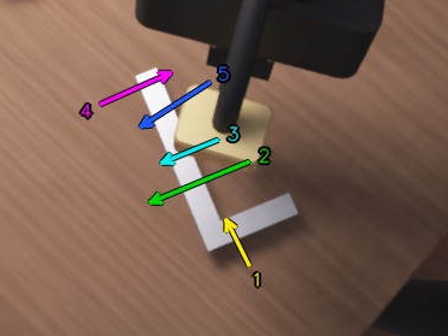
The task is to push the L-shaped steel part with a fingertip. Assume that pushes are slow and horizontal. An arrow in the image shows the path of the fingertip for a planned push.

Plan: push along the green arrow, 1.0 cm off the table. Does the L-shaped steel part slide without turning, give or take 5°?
No
